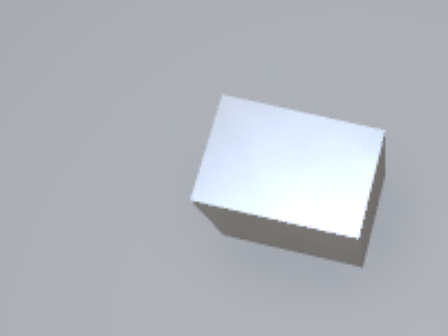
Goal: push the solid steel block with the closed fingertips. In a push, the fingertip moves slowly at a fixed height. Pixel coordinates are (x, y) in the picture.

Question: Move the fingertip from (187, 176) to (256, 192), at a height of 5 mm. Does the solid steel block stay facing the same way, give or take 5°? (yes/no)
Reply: yes
